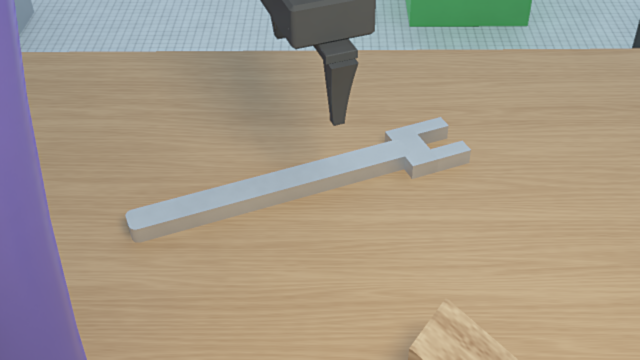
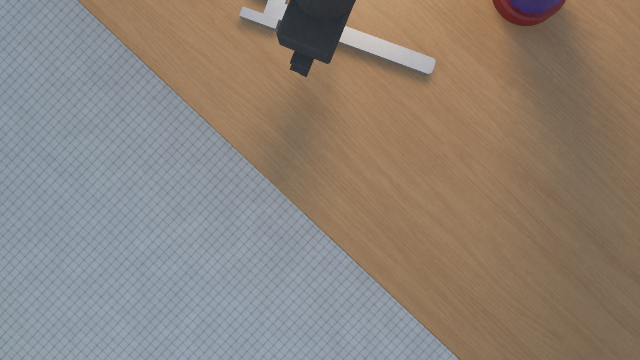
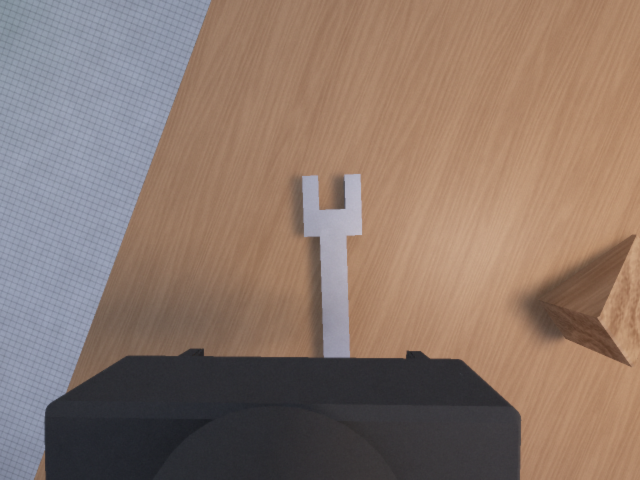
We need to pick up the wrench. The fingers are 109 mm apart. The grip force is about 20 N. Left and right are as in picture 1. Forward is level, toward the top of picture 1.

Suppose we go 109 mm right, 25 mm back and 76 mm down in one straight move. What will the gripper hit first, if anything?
The wrench
